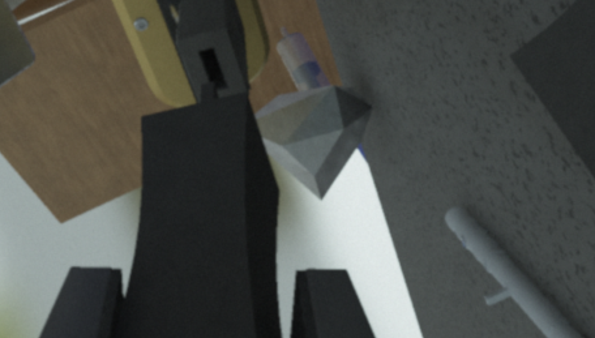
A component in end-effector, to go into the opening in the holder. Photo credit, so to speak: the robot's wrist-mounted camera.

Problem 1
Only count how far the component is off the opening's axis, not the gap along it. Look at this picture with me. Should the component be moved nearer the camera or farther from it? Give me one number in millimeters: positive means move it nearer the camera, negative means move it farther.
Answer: +2.6 mm
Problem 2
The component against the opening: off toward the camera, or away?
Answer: away
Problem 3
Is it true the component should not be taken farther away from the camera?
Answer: Yes
